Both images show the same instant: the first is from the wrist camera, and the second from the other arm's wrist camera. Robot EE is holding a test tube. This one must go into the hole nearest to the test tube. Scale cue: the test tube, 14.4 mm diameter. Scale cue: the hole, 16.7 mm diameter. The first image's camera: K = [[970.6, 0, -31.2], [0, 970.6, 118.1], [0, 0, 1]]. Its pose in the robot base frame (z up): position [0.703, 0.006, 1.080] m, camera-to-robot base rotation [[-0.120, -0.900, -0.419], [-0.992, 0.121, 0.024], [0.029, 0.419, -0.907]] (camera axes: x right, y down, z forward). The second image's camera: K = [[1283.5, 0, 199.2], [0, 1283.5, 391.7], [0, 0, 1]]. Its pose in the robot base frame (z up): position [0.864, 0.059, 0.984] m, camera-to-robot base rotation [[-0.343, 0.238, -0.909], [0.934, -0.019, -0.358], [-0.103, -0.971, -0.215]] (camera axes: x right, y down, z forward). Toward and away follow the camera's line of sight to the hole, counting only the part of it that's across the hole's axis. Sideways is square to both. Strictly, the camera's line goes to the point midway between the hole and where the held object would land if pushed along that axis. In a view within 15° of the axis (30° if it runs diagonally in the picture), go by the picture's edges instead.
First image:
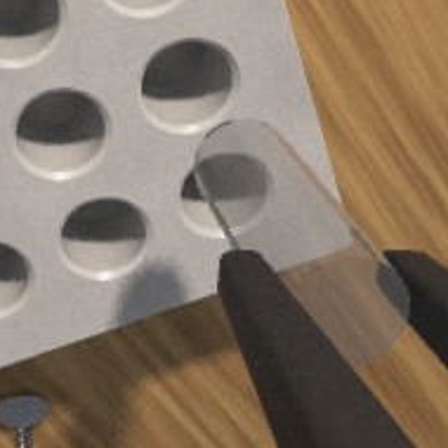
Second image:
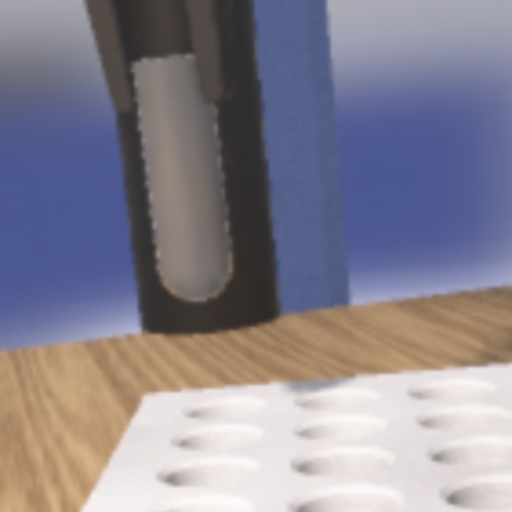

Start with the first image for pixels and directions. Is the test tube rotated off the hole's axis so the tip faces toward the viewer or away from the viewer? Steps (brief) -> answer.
Tip at (231, 148)
30 mm back along its center line: (295, 243)
If it were straight, that would be at (296, 255)
The difference has a component of 10.5 px toward the viewer
At about 6.59 px/mm, that's 10.5 / 6.59 = 1.6 mm
Its rear end leans asin(1.6 / 30) = 3° that way, so its tip points away from the viewer
Final answer: Away

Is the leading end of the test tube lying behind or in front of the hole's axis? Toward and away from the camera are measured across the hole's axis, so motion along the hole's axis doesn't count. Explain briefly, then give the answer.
The first image: tip at (231, 148), hole at (188, 86)
The second image: tip at (199, 299), hole at (217, 436)
Let g be the gap along the axis, d the offset away from the first image's camera, and s the offset to the right in the first image
s ≈ 0.8 mm
In the first image it looks 11.4 mm out along the axis: 0.45 g + 0.89 d = 11.4
In the second image it looks 27.0 mm out along the axis: 0.97 g + 0.25 d - 0.02 s = 27.0
Solving: g = 28.2 mm, d = -1.5 mm
Final answer: In front
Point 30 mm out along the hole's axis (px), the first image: (234, 163)
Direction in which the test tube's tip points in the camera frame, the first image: [-0.02, -0.37, 0.93]
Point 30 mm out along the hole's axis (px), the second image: (201, 289)
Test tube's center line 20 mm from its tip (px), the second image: (187, 197)
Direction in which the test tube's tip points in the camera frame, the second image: [0.12, 0.96, 0.27]
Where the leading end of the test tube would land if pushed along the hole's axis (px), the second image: (214, 439)
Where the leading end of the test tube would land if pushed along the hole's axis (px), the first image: (188, 77)
